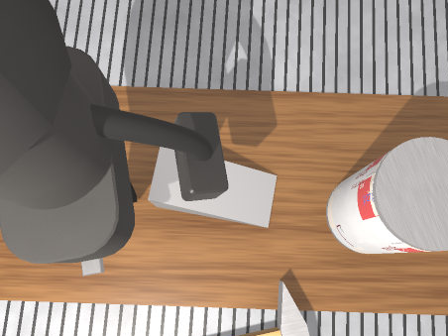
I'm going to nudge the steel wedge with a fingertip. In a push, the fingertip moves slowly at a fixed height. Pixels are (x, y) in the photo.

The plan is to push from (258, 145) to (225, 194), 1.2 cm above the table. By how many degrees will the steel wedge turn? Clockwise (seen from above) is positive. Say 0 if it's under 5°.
32
